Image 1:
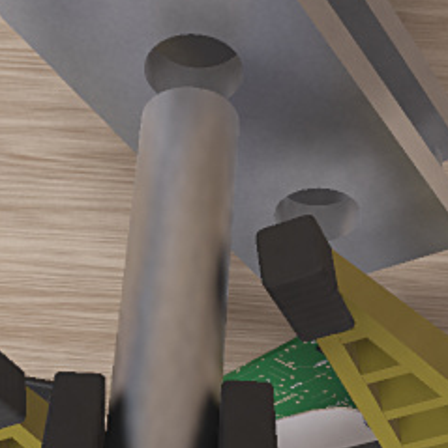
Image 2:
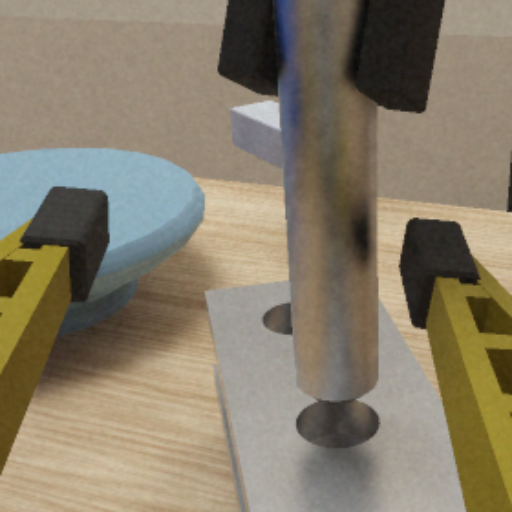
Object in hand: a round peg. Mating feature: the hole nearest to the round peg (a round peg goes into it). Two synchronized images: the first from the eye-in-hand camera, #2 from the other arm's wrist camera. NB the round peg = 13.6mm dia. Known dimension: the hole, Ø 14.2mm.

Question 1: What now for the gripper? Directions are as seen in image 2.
It's lined up and straight, so guide it straight in.
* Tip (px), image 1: (191, 111)
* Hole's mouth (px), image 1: (193, 71)
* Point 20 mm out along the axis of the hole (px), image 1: (183, 181)
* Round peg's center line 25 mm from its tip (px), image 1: (178, 256)
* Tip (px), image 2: (337, 387)
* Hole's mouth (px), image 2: (337, 422)
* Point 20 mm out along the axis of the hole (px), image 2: (334, 318)
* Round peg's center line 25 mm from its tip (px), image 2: (332, 248)
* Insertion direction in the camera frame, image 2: [0.03, 0.88, 0.47]
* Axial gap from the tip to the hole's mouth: 7 mm
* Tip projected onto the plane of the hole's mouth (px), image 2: (338, 423)
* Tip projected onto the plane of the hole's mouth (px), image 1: (194, 72)
